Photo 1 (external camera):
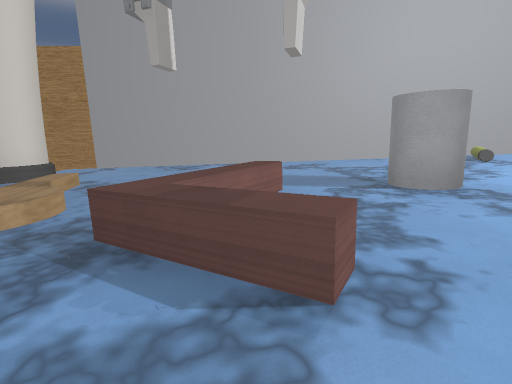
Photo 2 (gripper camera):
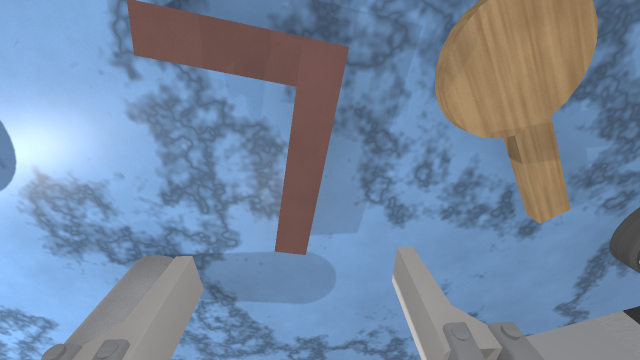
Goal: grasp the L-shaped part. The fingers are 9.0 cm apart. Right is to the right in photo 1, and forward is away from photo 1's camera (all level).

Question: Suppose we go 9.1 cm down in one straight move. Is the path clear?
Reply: Yes
